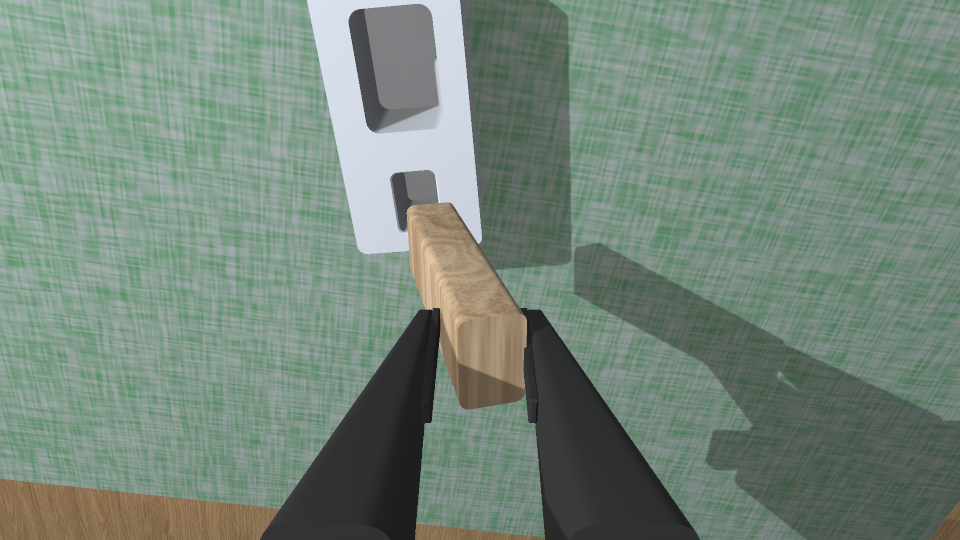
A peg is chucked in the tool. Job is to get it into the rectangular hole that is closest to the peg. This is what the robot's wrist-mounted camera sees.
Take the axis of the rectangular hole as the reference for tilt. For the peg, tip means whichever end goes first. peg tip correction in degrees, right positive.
13

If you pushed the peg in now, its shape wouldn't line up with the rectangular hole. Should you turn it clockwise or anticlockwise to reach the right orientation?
Turn it anticlockwise.

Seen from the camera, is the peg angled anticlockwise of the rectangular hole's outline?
No

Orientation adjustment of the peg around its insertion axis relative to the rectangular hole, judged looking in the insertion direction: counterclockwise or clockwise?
counterclockwise

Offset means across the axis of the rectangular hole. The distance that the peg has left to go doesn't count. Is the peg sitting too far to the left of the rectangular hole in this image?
No

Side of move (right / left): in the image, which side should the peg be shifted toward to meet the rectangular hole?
Left

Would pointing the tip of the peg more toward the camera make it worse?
No
